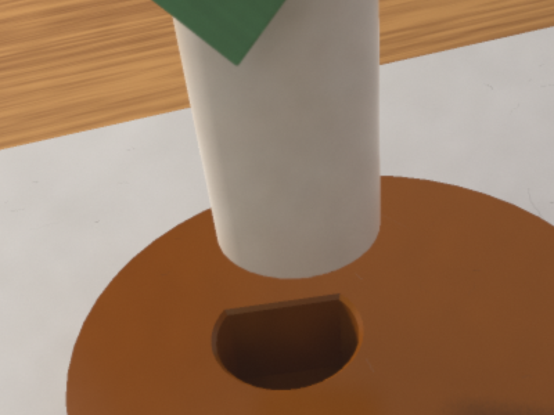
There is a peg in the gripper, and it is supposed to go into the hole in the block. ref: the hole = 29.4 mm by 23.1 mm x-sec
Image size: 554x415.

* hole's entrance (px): (286, 332)
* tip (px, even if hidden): (298, 229)
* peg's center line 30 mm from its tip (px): (281, 70)
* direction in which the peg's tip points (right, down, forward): [0.09, 0.71, 0.70]
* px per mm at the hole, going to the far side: 3.5
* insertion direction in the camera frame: [0.09, 0.71, 0.70]
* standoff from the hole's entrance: 25.5 mm
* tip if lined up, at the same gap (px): (273, 232)
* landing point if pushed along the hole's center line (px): (308, 329)
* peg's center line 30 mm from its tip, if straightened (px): (281, 70)

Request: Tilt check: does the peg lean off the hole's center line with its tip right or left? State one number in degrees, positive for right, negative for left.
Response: 0

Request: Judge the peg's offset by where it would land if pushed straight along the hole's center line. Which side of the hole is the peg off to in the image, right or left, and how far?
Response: Right, 4.5 mm

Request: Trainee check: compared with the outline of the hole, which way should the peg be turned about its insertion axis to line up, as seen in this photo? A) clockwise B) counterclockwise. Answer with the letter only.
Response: B

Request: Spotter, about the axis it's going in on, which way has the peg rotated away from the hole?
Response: Clockwise
